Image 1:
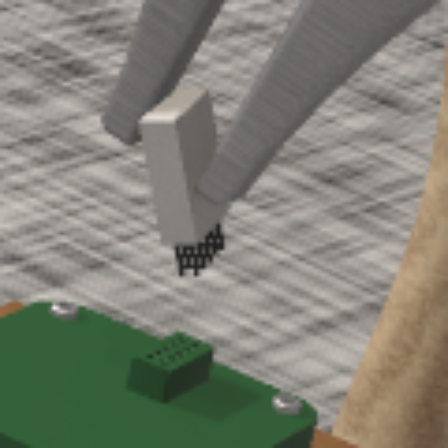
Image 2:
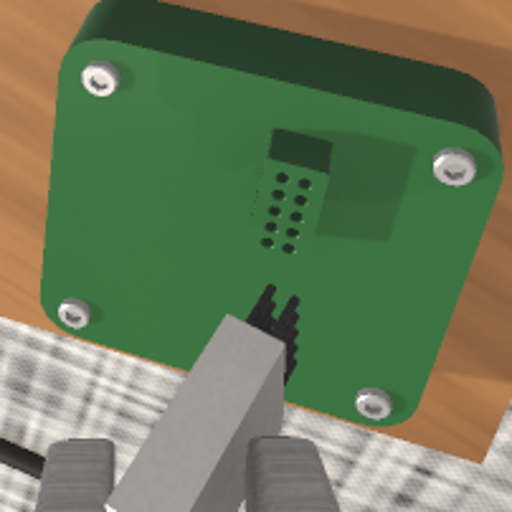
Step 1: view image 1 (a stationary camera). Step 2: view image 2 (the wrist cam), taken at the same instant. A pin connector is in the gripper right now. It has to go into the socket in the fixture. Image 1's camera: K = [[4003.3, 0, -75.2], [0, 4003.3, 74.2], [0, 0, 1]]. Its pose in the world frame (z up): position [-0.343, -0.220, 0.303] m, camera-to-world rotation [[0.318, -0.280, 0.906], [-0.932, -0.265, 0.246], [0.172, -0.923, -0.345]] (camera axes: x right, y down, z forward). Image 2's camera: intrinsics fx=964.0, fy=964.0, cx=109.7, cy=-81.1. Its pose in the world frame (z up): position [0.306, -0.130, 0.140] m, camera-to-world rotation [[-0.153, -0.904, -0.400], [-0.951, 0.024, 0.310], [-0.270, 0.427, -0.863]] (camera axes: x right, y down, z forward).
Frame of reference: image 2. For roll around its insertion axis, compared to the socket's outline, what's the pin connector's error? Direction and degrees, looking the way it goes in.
Counterclockwise 7°
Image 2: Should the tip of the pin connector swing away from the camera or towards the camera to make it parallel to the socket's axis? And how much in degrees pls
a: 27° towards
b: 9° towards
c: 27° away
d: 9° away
d
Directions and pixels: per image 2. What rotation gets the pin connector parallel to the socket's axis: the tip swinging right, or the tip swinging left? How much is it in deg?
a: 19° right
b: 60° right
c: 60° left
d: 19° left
d
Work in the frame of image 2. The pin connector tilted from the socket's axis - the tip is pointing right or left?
right
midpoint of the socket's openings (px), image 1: (174, 350)
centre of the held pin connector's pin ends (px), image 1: (202, 261)
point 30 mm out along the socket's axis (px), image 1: (211, 176)
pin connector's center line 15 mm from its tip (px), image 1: (186, 172)
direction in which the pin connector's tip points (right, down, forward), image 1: [0.19, 0.93, 0.32]
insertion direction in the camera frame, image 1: [-0.17, 0.92, 0.35]
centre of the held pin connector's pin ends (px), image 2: (283, 324)
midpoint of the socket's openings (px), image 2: (286, 214)
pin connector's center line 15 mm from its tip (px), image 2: (209, 450)
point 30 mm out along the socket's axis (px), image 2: (248, 447)
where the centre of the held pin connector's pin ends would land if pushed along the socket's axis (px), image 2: (298, 216)
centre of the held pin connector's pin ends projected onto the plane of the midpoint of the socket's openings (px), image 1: (182, 353)
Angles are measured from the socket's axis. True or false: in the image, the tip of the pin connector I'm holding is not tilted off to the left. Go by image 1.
True
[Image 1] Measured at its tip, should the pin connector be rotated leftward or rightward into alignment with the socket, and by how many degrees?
Leftward, 21°
